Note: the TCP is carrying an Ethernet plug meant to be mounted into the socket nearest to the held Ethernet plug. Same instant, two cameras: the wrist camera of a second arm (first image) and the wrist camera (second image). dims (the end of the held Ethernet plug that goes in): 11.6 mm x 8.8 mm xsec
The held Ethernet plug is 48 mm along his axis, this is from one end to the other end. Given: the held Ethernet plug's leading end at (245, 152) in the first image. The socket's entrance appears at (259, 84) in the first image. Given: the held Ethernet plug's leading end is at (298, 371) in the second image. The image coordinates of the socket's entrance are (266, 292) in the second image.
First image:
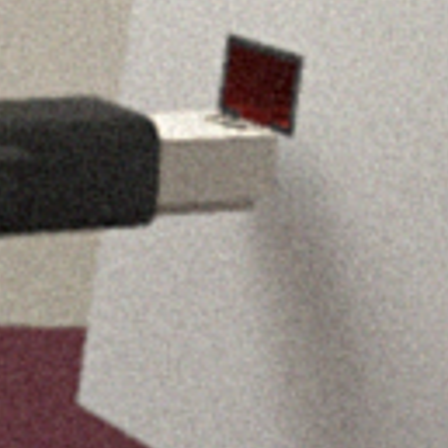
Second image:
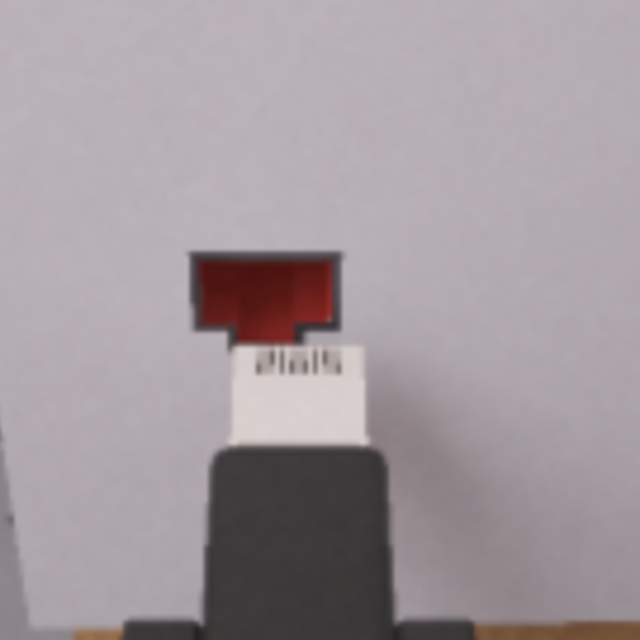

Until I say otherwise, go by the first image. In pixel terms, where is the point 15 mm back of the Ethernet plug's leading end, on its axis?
(123, 159)

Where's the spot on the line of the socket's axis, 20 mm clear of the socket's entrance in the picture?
(101, 73)

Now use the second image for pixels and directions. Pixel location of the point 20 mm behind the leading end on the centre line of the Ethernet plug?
(298, 530)

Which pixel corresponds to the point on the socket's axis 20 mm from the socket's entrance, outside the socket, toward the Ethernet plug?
(267, 428)

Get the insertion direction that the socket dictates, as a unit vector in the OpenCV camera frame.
[-0.02, -0.65, 0.76]

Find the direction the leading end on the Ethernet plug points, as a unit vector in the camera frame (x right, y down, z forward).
[0.00, -0.72, 0.69]

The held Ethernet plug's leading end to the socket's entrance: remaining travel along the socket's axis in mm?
2.8 mm

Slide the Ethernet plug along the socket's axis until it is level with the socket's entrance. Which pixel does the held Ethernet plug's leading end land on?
(298, 353)

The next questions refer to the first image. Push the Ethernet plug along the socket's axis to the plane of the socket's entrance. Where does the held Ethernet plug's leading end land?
(267, 154)

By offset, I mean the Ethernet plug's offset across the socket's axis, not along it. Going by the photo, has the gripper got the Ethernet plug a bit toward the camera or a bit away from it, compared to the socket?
A bit toward the camera, 1.7 mm.

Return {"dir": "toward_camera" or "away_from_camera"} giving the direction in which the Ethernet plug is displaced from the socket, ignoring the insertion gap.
{"dir": "toward_camera"}

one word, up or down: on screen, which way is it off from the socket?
down

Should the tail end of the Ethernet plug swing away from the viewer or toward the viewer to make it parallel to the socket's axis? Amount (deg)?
2° toward

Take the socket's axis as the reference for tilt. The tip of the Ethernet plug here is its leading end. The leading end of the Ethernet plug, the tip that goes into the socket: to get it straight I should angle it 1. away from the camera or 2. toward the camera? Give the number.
1

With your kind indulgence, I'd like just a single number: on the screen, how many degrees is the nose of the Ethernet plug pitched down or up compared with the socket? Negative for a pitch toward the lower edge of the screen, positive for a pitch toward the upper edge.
+5°

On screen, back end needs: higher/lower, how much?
Higher, 5°

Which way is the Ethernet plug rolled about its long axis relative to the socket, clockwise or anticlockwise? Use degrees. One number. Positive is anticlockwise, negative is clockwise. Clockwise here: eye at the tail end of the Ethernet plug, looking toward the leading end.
0
